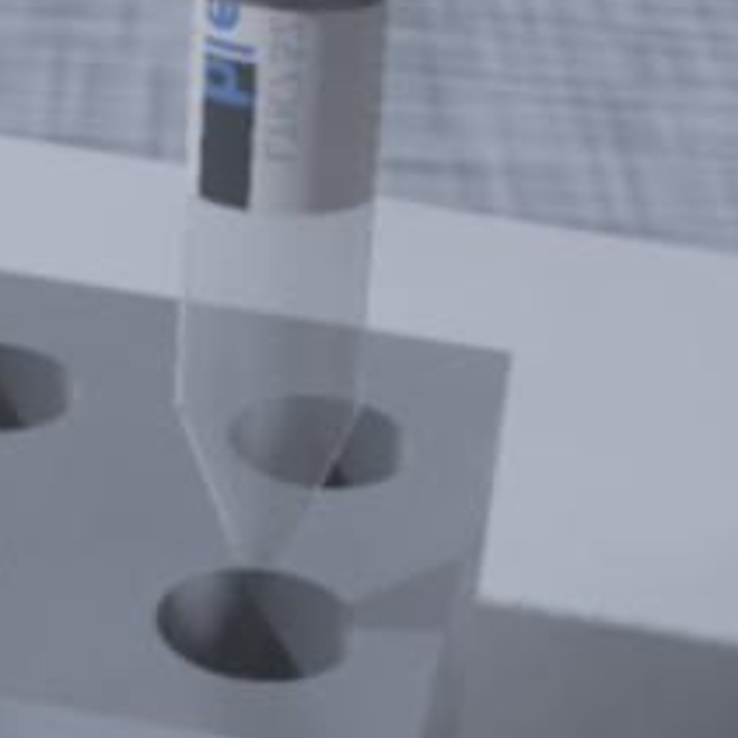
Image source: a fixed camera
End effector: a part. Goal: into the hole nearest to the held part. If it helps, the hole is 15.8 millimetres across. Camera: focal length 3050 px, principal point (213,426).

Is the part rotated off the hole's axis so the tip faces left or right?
right
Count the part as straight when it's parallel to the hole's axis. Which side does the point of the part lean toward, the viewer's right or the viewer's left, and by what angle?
The viewer's right, 2.1°
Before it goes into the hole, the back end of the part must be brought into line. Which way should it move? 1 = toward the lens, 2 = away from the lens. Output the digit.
1
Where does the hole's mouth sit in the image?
(257,623)
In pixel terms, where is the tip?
(258,555)
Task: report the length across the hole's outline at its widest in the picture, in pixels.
204 px
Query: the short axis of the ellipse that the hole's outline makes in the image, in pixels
113 px
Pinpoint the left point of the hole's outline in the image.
(155,613)
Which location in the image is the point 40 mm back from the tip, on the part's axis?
(289,42)
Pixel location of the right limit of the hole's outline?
(358,633)
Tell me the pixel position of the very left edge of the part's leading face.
(236,554)
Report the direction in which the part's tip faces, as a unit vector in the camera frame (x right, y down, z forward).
[-0.05, 0.93, 0.37]
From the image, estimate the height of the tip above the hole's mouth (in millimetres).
6 mm
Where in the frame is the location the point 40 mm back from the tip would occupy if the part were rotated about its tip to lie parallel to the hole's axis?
(306,70)
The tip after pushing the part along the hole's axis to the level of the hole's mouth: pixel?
(252,624)
